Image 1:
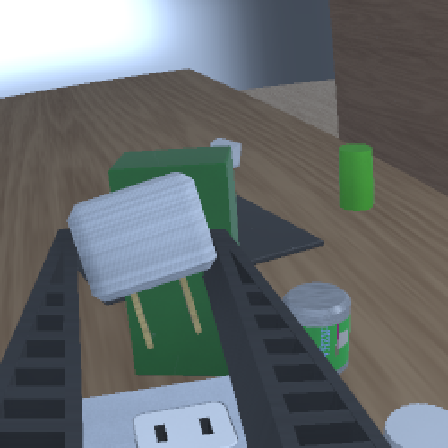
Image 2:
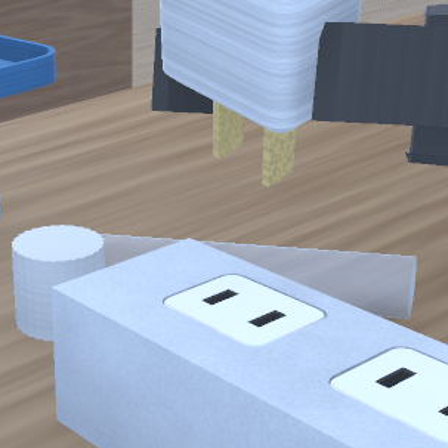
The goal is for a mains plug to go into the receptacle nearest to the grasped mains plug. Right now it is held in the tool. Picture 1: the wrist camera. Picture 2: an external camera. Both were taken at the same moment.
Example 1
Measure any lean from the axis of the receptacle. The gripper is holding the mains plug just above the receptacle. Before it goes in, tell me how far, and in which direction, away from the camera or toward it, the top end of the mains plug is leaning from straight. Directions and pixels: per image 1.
12 degrees, away from the camera
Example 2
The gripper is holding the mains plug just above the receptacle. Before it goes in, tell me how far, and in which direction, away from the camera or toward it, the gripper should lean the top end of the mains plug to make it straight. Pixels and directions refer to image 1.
12 degrees, toward the camera
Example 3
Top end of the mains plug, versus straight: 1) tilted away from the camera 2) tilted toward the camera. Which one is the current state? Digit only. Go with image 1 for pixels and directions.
1
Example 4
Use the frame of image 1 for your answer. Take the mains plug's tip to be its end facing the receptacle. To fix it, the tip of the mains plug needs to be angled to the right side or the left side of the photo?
It needs to be angled to the left side.
